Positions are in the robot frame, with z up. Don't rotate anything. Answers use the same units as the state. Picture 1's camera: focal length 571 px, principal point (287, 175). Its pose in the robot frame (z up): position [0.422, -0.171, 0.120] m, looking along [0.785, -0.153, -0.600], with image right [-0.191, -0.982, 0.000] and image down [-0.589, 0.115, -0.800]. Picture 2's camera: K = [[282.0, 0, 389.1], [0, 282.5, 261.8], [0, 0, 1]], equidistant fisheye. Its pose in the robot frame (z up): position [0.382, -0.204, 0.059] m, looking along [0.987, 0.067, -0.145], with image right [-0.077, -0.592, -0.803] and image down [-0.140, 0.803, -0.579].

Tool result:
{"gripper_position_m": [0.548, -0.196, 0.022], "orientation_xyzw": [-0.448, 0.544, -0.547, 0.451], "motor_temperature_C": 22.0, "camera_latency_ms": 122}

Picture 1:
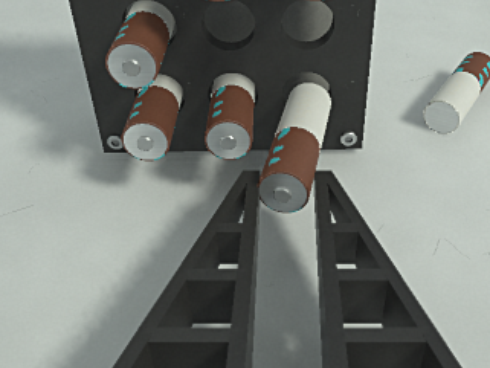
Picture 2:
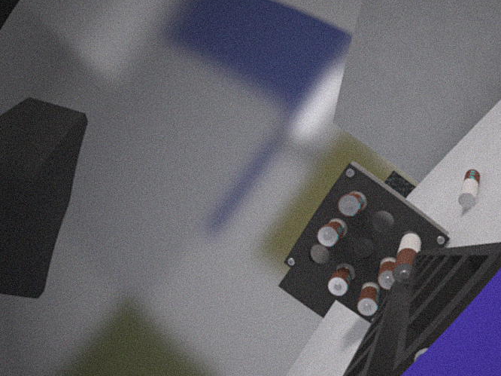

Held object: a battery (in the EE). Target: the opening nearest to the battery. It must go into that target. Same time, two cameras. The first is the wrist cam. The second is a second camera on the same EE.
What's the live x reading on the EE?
0.548 m

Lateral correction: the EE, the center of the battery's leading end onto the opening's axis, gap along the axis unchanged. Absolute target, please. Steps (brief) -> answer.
Now at [0.548, -0.196, 0.022]
Move by [0.000, 0.001, 0.001]
x: 0.548 + 0.000 = 0.548
y: -0.196 + 0.001 = -0.195
z: 0.022 + 0.001 = 0.023
Answer: [0.548, -0.195, 0.023]

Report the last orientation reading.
[-0.448, 0.544, -0.547, 0.451]

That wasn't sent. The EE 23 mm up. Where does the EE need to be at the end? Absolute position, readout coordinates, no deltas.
[0.548, -0.196, 0.045]
